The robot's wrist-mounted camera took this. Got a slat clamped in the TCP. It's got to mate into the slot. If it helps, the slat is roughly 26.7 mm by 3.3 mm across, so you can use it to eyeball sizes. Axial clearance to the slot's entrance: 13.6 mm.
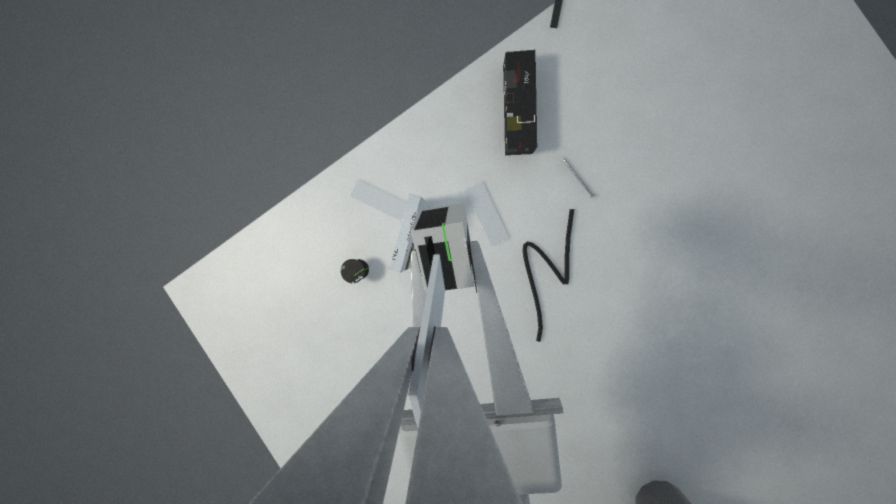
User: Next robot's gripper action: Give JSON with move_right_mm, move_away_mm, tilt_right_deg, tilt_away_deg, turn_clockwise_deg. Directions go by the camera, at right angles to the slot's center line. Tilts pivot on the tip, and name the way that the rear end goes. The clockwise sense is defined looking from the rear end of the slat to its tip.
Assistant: {"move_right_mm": -6.0, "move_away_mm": -2.5, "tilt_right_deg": -1, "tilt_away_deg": -11, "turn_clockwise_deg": -4}
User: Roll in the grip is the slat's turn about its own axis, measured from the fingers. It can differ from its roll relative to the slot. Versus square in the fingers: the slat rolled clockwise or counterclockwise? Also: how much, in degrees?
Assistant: 5.4 degrees counterclockwise
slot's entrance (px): (432, 257)
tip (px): (439, 273)
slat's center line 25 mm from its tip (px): (435, 302)
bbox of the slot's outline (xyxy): [423, 235, 440, 278]
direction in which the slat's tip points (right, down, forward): [0.09, -0.57, 0.82]
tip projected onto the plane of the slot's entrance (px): (441, 263)
